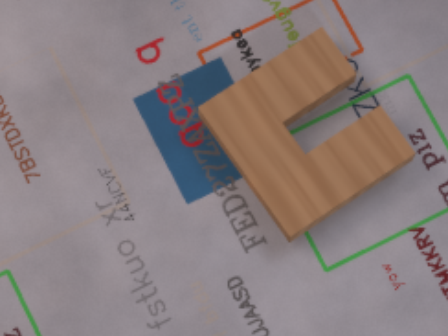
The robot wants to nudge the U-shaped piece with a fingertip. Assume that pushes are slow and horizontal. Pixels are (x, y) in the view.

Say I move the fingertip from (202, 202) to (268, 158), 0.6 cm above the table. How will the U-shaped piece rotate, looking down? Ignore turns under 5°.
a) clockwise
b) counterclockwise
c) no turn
c
